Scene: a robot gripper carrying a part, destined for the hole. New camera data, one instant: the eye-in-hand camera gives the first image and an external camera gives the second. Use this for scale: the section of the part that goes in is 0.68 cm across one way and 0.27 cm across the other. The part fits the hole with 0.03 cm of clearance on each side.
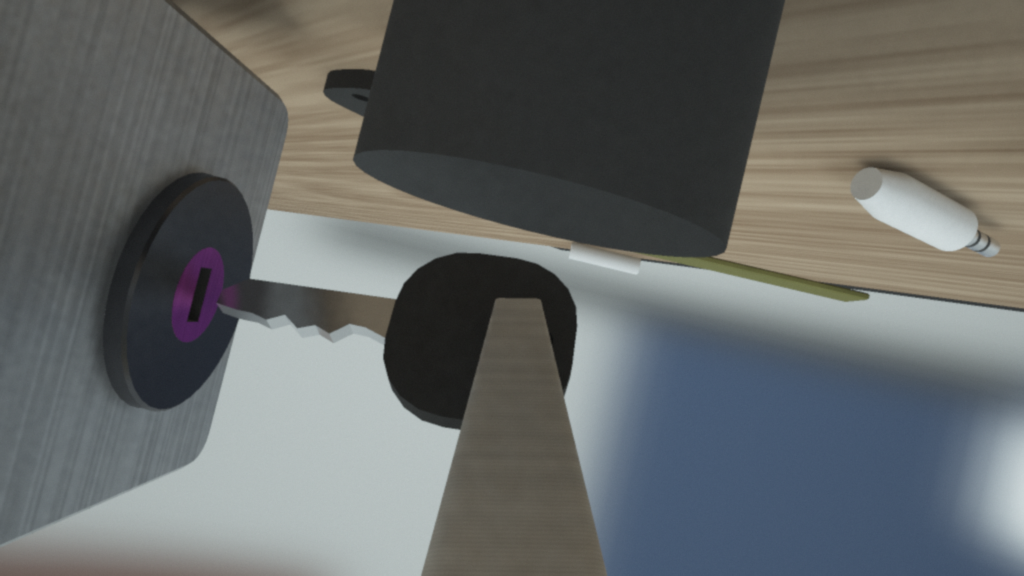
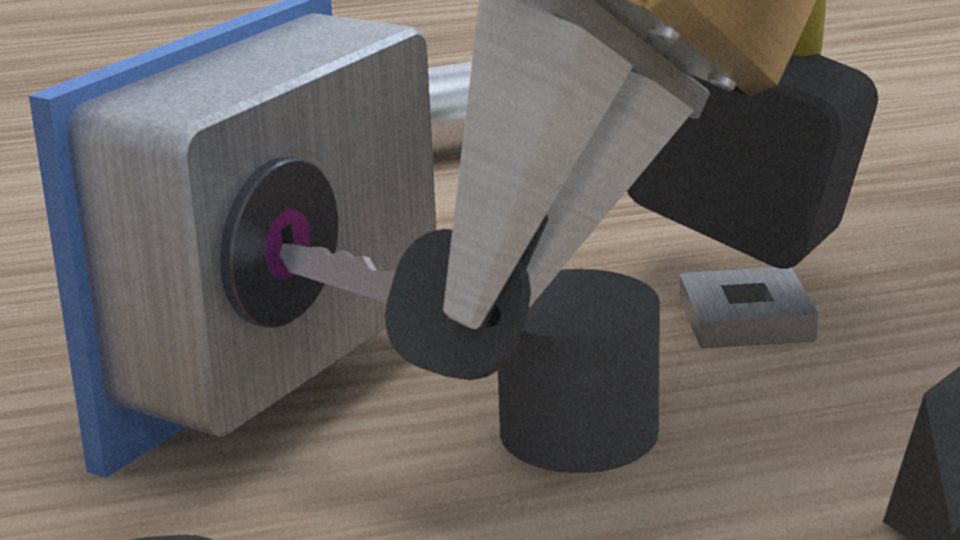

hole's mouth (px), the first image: (199, 294)
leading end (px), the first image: (222, 301)
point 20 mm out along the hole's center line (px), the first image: (346, 331)
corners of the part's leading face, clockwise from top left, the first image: (222, 290), (228, 300), (223, 313), (216, 302)
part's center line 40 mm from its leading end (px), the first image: (515, 343)
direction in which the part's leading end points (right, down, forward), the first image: [-0.99, -0.14, 0.07]
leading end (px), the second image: (285, 250)
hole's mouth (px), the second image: (287, 244)
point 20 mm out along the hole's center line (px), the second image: (378, 264)
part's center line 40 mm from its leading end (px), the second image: (479, 311)
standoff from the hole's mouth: 2 mm
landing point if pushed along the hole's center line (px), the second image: (277, 248)
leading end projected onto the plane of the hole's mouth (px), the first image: (209, 298)
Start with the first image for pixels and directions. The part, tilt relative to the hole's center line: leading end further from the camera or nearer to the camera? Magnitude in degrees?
further, 2.9°
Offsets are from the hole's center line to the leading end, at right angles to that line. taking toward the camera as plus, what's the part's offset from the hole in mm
-3 mm
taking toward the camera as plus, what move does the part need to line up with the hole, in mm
+3 mm
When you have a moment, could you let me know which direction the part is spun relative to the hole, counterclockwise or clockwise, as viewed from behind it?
Clockwise
